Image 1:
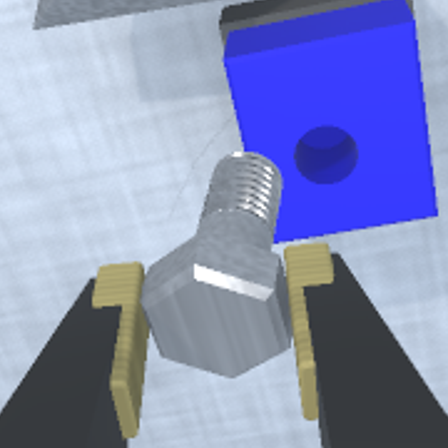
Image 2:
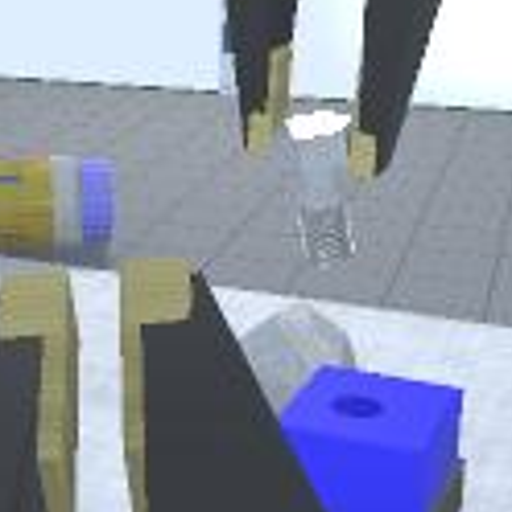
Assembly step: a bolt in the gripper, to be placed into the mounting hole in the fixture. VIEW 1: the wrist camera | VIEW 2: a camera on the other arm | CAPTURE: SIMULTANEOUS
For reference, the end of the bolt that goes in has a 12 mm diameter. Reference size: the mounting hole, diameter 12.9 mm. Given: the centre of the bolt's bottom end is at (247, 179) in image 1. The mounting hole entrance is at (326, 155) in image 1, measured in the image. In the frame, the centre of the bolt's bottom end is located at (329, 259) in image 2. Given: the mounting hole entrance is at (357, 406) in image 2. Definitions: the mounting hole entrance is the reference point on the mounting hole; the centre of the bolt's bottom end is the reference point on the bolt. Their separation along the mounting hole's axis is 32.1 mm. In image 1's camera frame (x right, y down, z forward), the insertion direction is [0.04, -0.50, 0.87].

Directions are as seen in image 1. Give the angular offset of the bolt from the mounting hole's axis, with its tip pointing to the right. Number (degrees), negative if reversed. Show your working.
Tip at (247, 179)
30 mm back along its center line: (219, 305)
If it were straight, that would be at (238, 275)
The difference has a component of 21.6 px to the left
At about 7.34 px/mm, that's 21.6 / 7.34 = 2.9 mm
Its tail end leans asin(2.9 / 30) = 6° that way, so its tip points to the right
Final answer: 6
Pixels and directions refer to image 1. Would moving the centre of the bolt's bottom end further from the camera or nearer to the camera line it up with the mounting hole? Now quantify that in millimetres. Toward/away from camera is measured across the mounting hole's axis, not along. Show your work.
Image 1: tip at (247, 179), mounting hole at (326, 155)
Image 2: tip at (329, 259), mounting hole at (357, 406)
Let g be the gap along the axis, d the offset away from image 1's camera, and s the offset to the right in image 1
s ≈ -14.2 mm
In image 1 it looks 2.5 mm out along the axis: 0.4 g + 0.91 d + 0.09 s = 2.5
In image 2 it looks 35.4 mm out along the axis: 0.92 g - 0.37 d - 0.17 s = 35.4
Solving: g = 31.9 mm, d = -9.9 mm
Final answer: Further, 9.9 mm
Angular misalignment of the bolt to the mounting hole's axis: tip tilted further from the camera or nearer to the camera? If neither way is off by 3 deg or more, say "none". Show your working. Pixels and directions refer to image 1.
Tip at (247, 179)
30 mm back along its center line: (219, 305)
If it were straight, that would be at (238, 275)
The difference has a component of 32.5 px further from the camera
At about 6.22 px/mm, that's 32.5 / 6.22 = 5.2 mm
Its tail end leans asin(5.2 / 30) = 10° that way, so its tip points nearer to the camera
Final answer: Nearer
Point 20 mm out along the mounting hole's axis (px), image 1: (330, 200)
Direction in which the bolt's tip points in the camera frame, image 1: [0.13, -0.64, 0.76]
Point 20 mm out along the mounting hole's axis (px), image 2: (362, 329)
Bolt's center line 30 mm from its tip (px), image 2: (315, 144)
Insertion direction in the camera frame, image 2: [-0.01, 0.95, 0.30]
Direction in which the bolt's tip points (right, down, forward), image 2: [0.17, 0.91, 0.38]
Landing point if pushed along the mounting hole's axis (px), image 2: (323, 379)
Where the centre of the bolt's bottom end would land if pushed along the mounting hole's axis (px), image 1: (254, 110)
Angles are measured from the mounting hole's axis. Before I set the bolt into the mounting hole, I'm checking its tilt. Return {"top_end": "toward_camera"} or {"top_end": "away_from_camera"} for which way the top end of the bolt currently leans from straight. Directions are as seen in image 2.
{"top_end": "toward_camera"}
